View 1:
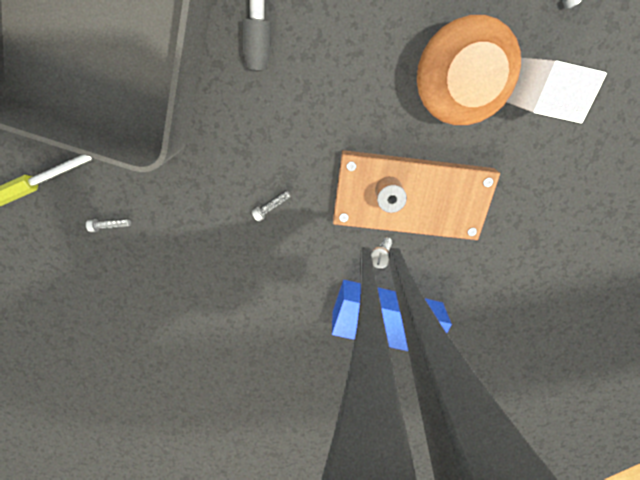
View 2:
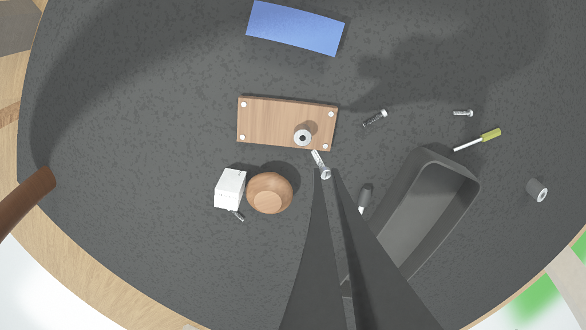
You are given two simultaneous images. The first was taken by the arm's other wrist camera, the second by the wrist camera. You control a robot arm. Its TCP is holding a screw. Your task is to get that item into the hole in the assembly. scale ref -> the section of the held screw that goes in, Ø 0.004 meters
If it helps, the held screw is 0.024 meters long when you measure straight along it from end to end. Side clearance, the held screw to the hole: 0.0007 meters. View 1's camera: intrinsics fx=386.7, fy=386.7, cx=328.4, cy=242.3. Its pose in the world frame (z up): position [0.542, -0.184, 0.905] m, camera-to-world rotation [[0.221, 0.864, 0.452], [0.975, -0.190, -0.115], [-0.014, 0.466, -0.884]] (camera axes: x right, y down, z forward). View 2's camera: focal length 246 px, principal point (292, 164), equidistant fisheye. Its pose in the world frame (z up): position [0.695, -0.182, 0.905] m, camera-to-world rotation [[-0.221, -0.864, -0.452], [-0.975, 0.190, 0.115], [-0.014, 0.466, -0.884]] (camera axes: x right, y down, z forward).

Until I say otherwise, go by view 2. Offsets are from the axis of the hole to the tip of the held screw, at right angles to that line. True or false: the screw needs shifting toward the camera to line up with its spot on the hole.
False

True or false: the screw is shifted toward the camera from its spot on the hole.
True

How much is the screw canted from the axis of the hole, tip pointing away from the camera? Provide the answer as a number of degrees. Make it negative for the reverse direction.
-13

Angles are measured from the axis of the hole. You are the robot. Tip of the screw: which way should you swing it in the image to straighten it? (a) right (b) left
a

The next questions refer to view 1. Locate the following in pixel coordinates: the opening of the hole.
(392, 199)

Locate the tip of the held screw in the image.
(387, 241)

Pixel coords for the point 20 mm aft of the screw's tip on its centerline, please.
(380, 255)

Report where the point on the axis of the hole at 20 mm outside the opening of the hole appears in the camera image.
(397, 215)

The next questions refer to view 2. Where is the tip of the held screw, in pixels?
(314, 151)

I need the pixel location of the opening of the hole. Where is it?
(302, 138)

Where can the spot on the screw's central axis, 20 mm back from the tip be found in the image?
(323, 170)

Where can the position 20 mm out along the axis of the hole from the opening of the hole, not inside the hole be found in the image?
(303, 148)

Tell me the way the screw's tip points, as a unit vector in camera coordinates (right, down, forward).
[-0.24, -0.61, 0.75]

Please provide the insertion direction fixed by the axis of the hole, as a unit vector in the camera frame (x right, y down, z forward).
[0.01, -0.47, 0.88]

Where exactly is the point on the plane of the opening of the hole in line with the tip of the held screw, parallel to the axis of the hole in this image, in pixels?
(311, 132)

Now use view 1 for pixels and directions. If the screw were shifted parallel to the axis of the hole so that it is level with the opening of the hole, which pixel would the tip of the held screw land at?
(378, 208)

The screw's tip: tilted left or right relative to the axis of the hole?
right

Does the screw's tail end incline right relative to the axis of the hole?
no
